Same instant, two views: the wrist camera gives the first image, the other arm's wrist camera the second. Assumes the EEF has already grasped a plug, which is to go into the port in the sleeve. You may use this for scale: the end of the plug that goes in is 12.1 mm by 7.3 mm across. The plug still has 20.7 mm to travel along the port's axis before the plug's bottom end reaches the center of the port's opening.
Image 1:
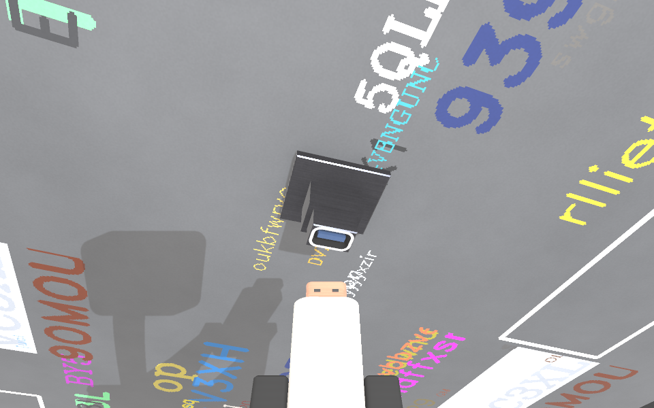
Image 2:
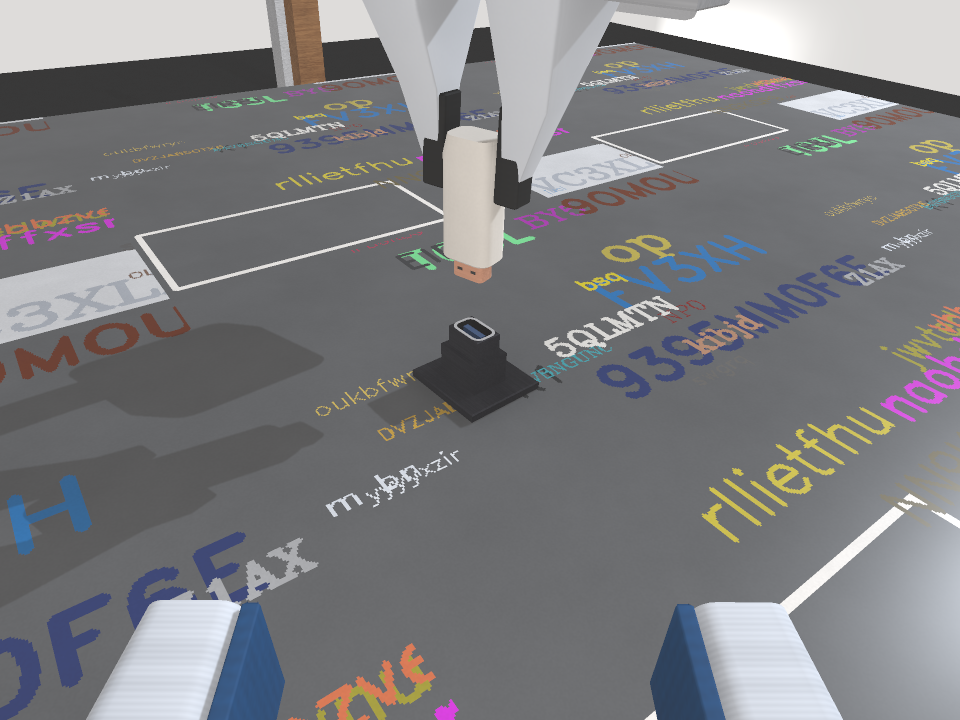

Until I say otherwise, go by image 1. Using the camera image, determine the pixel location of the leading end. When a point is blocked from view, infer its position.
(326, 288)
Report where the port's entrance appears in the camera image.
(331, 239)
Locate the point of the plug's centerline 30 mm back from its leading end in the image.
(326, 387)
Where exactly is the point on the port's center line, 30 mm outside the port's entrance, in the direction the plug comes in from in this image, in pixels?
(331, 315)
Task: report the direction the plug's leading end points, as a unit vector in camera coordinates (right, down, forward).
[0.00, -0.68, 0.73]
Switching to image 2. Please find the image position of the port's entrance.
(474, 328)
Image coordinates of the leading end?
(472, 275)
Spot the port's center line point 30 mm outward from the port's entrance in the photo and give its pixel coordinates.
(476, 252)
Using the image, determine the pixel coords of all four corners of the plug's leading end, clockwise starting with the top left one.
(451, 274), (464, 266), (493, 276), (481, 284)
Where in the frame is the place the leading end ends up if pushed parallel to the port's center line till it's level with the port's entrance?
(471, 327)
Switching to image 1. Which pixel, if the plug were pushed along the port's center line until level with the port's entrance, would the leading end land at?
(326, 238)
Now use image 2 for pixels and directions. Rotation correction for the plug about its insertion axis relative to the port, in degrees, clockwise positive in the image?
+15
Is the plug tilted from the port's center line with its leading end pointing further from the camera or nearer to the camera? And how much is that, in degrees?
further, 1°
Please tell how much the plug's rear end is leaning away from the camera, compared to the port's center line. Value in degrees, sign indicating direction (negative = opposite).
-1
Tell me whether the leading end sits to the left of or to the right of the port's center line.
left
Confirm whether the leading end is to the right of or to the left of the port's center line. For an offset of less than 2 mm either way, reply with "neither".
neither
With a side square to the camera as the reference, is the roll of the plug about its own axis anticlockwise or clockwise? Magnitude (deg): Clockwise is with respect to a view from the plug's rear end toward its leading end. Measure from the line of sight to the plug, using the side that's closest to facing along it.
clockwise, 35°
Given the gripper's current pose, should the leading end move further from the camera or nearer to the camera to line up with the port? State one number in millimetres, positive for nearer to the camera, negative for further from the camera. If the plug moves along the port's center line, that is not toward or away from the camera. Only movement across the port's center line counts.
1
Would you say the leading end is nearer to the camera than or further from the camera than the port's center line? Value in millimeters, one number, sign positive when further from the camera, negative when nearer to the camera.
1
